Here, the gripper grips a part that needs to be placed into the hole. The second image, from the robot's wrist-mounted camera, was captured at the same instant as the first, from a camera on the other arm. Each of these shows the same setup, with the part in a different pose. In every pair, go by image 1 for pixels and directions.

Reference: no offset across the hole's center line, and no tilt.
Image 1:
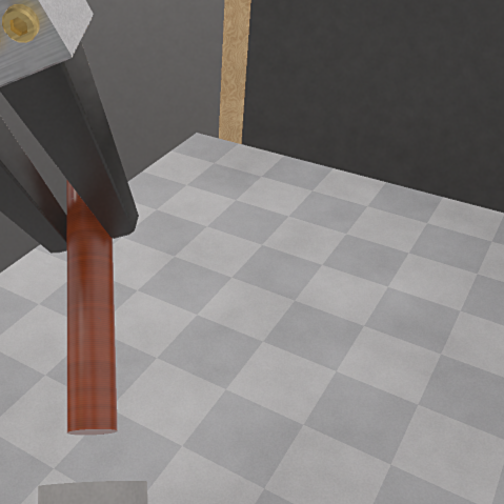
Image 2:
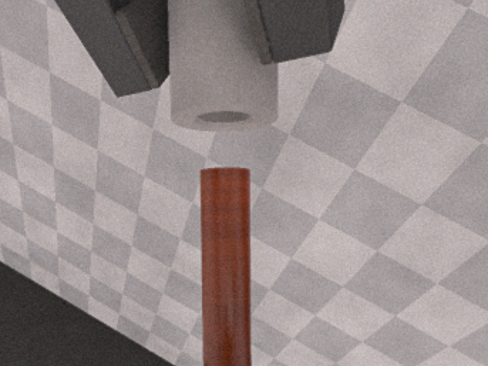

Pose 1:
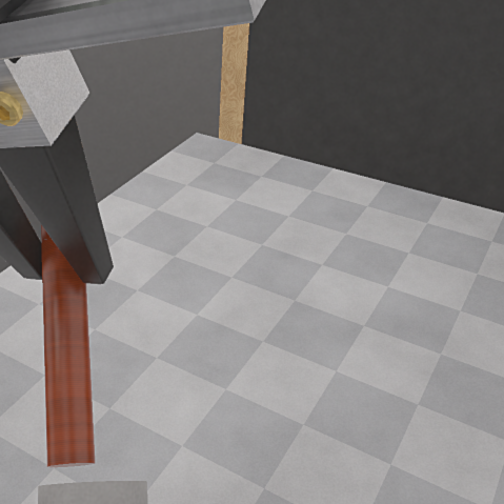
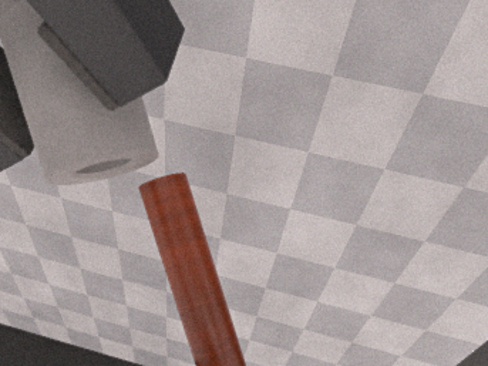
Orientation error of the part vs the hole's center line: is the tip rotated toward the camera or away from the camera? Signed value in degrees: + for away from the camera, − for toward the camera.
0
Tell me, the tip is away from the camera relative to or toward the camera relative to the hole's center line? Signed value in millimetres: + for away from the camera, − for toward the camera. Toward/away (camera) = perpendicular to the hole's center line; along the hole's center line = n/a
10
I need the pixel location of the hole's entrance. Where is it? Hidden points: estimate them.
[93, 484]
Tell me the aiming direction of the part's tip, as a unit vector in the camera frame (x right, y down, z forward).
[0.08, 0.94, -0.33]

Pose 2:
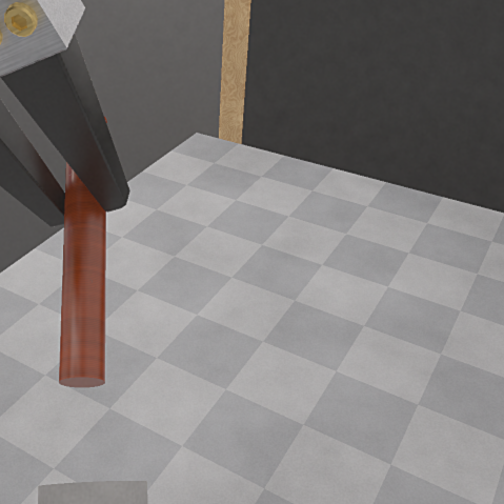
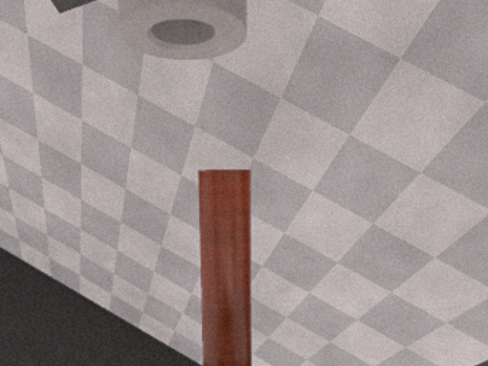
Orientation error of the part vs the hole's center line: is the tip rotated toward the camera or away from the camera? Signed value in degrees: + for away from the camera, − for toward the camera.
-2
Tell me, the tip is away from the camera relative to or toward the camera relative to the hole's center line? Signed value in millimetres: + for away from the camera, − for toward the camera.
9
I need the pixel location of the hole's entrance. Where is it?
[93, 484]
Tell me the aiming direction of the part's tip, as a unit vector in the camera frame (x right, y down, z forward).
[0.02, 0.93, -0.38]

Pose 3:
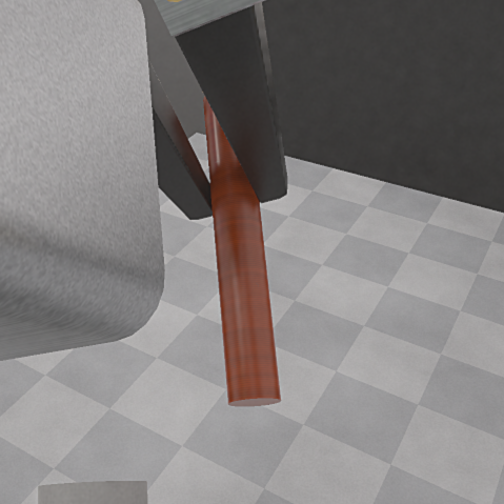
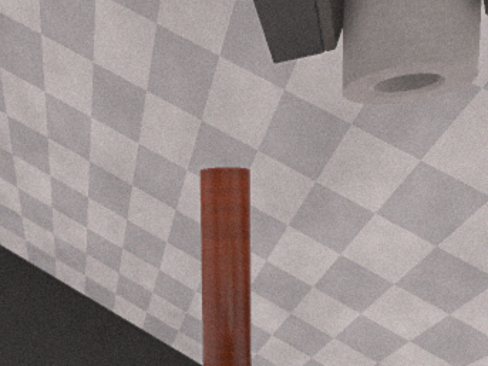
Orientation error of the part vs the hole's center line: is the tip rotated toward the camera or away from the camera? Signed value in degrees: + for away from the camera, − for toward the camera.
0
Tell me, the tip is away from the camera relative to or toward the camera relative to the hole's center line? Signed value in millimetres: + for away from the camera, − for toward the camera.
-7
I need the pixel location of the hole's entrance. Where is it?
[93, 484]
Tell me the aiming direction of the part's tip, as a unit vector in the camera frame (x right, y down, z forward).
[0.05, 0.94, -0.34]

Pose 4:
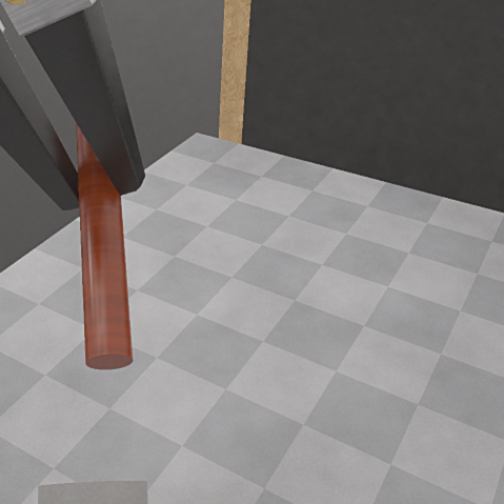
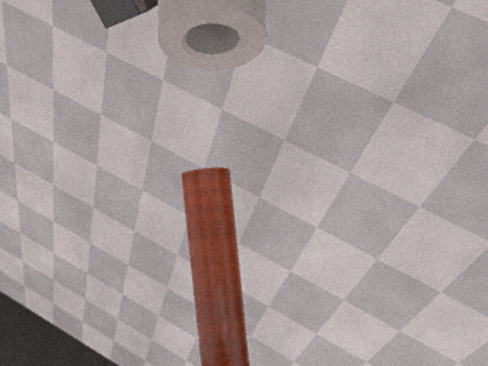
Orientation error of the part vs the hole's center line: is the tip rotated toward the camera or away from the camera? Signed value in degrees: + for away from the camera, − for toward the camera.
-7
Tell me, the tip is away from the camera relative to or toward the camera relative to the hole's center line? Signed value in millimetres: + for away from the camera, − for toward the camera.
2
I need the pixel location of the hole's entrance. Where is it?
[93, 484]
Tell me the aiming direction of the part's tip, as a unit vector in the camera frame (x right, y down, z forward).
[0.09, 0.89, -0.44]
